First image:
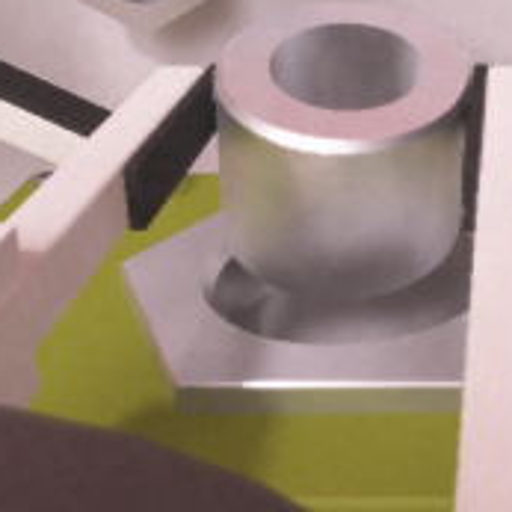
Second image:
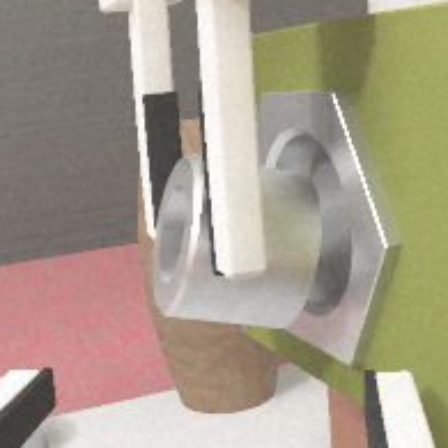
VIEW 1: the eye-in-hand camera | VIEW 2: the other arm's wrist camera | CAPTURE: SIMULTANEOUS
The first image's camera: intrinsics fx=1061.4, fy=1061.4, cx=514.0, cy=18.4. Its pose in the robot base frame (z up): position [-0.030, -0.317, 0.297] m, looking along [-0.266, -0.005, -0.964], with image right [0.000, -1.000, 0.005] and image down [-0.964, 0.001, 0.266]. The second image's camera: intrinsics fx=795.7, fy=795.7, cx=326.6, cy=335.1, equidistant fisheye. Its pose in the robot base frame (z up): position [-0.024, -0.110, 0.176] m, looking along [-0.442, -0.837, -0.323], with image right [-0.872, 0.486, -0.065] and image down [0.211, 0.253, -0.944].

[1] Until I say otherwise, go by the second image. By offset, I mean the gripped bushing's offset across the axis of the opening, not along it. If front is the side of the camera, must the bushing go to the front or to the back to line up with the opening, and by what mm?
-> To the back, 1.1 mm.

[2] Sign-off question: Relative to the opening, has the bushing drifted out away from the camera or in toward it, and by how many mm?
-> In toward the camera, 1.1 mm

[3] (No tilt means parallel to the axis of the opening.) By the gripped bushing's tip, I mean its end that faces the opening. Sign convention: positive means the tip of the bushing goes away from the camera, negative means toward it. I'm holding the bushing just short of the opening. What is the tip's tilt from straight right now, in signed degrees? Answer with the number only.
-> -2

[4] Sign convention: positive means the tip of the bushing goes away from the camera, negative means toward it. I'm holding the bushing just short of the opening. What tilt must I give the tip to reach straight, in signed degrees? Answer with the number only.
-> 2

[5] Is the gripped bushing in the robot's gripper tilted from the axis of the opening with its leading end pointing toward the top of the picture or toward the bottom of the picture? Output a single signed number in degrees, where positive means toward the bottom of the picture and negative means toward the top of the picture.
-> 18

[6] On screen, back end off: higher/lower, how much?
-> Higher, 18°
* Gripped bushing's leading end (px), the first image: (343, 211)
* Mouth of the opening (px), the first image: (355, 261)
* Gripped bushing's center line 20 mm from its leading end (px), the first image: (345, 118)
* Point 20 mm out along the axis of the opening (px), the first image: (350, 149)
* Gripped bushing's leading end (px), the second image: (287, 250)
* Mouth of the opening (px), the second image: (302, 222)
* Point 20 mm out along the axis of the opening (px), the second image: (231, 235)
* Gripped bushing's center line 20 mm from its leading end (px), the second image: (212, 239)
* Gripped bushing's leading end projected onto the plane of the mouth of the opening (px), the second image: (309, 246)
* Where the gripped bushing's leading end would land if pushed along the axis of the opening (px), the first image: (345, 244)

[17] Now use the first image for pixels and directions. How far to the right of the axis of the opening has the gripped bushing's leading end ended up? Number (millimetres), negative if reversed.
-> -1.5
